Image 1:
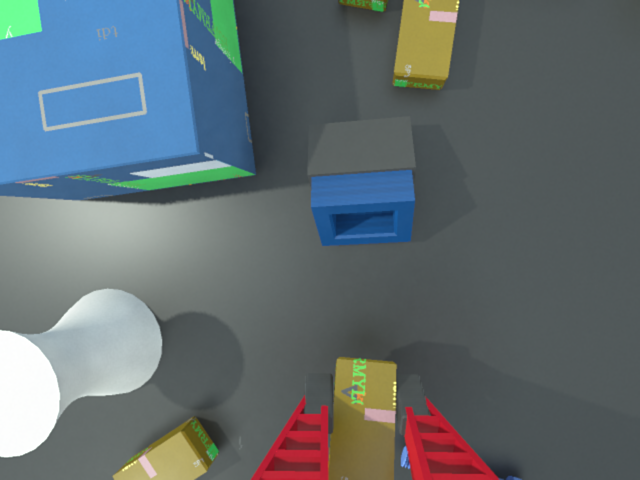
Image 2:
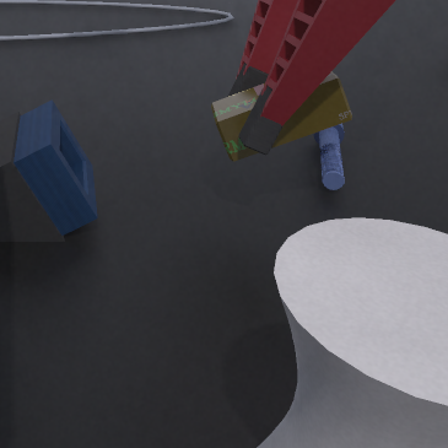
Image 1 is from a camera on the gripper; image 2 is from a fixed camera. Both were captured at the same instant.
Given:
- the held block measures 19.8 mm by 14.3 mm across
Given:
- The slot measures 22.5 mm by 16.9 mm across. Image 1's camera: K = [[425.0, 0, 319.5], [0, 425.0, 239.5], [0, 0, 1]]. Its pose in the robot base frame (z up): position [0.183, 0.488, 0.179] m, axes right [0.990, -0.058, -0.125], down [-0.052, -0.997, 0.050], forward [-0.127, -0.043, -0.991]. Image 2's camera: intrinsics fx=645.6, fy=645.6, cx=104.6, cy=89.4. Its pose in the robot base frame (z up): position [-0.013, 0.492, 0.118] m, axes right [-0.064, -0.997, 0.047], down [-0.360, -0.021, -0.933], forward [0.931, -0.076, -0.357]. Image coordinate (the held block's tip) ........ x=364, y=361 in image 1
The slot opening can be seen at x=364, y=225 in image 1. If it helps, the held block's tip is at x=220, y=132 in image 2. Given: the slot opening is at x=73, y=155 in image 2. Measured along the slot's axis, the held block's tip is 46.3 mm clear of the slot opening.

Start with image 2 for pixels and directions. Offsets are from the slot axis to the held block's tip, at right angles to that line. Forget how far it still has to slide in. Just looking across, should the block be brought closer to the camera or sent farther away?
closer
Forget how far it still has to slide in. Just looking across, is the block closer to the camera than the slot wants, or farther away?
farther away
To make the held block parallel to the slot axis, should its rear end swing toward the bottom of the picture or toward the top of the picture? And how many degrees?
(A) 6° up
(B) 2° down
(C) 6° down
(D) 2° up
A
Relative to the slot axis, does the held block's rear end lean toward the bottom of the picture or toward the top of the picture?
Down
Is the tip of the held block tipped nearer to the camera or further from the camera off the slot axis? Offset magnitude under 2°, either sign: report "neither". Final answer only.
Further
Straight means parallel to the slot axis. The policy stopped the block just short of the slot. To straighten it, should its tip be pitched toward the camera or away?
Its tip should be pitched toward the camera.
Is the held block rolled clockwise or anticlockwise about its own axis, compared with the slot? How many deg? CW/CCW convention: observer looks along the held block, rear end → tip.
8° clockwise
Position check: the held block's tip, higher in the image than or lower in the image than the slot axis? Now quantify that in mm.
14.5 mm lower
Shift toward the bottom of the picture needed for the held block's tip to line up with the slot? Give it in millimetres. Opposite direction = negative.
-14.5
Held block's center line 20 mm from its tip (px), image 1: x=361, y=423
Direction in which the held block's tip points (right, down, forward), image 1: [0.09, -0.92, 0.38]
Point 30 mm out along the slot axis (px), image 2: x=154, y=115
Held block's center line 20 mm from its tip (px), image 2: x=278, y=110
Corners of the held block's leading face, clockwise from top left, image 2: x=210, y=106, x=223, y=139, x=229, y=159, x=215, y=124
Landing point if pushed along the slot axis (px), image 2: x=95, y=193
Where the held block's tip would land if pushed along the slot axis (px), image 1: x=360, y=244
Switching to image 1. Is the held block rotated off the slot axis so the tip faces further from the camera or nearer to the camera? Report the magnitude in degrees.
5° nearer
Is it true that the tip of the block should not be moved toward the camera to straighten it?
Yes
